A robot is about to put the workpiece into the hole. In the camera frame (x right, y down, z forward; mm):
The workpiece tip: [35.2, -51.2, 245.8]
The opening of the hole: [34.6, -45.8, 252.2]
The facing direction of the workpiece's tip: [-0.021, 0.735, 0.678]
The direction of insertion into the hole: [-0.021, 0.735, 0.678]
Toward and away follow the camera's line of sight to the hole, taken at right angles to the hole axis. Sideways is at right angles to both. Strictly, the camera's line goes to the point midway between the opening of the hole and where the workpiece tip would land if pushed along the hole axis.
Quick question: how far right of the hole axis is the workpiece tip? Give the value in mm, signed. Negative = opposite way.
0.6

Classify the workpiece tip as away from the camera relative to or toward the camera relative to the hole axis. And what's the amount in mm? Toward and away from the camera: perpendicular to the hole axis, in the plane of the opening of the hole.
0.9 mm toward

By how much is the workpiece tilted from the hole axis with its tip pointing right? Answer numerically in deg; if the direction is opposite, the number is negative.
0
